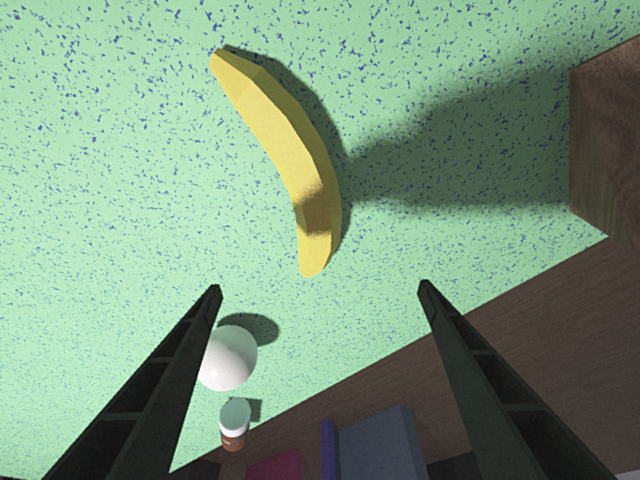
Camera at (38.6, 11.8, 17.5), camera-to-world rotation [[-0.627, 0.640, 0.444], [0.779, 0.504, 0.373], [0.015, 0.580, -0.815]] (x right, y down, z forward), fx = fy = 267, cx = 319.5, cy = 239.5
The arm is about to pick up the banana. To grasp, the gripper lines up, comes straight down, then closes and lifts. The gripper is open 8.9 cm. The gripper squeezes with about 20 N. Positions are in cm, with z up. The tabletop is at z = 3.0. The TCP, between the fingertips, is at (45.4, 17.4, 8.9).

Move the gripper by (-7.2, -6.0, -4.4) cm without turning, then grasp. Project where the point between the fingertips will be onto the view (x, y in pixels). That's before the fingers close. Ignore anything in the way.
(314, 31)

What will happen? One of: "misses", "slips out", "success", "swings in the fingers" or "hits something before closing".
misses

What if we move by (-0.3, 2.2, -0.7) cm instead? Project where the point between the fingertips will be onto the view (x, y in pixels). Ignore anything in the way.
(356, 294)

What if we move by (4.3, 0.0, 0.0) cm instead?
(269, 334)

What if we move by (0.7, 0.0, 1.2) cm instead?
(309, 319)

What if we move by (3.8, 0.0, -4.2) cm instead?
(282, 274)

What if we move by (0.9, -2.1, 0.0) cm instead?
(270, 279)

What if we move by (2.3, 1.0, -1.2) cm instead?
(308, 303)

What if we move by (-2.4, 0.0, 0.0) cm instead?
(356, 256)

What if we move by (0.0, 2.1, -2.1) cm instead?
(349, 278)
